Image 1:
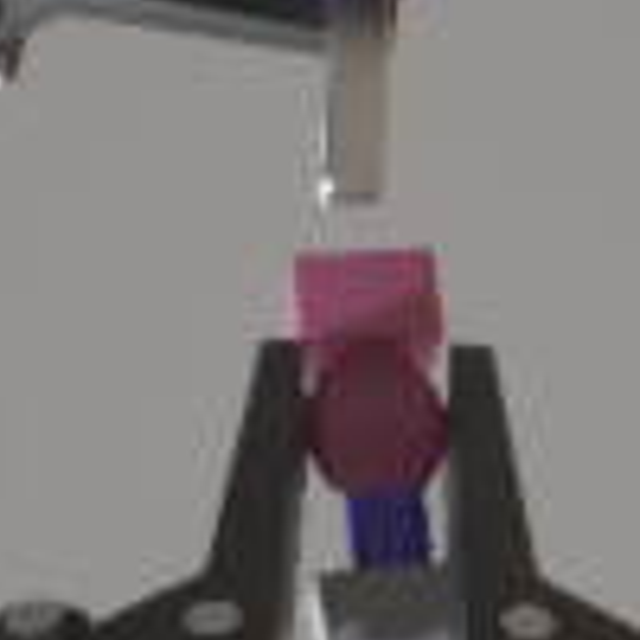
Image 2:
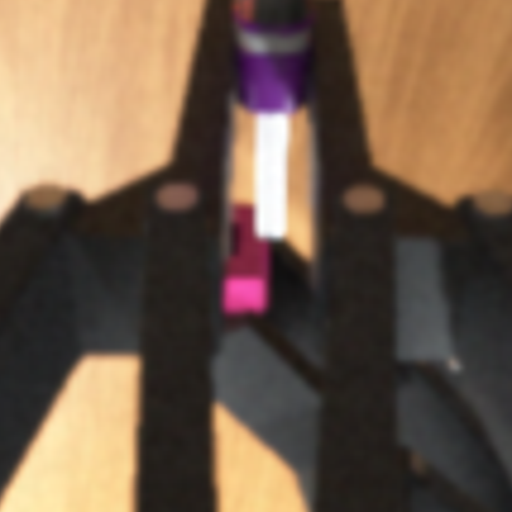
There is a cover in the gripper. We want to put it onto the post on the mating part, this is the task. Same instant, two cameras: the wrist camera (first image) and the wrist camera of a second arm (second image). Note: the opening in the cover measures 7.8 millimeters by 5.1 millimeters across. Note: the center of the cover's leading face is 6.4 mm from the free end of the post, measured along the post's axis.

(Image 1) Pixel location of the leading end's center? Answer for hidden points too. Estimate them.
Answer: (358, 276)
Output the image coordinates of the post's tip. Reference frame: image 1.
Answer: (352, 197)
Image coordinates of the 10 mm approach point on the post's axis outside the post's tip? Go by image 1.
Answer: (350, 272)
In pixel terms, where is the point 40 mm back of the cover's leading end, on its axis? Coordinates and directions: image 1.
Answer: (395, 589)
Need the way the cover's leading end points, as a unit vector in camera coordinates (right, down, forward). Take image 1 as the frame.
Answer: [-0.12, -0.94, 0.32]
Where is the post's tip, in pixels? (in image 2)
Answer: (270, 222)
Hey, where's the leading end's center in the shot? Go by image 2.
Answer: (226, 238)
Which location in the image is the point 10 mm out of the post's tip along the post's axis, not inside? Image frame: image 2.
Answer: (269, 258)
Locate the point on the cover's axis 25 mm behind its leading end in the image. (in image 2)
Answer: (230, 307)
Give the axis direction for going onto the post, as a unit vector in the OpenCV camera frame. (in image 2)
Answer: [0.02, -0.76, -0.65]
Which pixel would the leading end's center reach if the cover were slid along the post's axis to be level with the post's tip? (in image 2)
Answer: (226, 215)
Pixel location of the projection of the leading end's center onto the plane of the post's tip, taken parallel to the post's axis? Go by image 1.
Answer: (359, 229)
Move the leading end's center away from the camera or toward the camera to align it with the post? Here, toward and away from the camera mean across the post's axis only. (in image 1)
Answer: toward
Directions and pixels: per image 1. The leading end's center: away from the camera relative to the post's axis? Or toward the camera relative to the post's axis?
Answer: away
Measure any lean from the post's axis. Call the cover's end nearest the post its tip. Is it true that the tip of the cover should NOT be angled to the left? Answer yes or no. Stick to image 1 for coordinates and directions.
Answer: yes
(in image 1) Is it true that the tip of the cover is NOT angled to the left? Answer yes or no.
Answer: no
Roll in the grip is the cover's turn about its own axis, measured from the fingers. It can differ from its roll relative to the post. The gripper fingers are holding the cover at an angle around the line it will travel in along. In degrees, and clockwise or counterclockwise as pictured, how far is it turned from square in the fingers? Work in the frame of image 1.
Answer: 5 degrees, clockwise
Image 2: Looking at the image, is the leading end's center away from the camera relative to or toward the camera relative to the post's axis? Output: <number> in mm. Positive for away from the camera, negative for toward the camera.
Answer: 1.9
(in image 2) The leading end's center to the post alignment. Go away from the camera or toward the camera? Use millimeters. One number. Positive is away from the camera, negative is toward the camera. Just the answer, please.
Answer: -1.9
